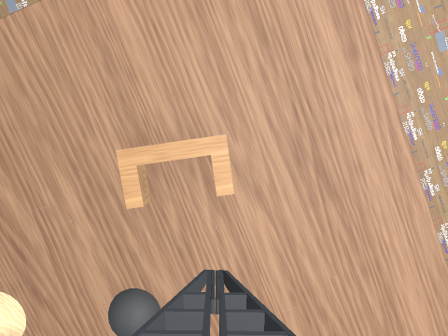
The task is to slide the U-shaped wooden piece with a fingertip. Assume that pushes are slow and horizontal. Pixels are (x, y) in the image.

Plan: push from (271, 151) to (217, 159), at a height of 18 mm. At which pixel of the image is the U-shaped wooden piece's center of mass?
(176, 163)

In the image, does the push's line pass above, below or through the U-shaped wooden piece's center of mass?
Through it

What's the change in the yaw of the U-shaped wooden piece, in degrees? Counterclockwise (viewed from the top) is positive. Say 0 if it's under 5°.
0
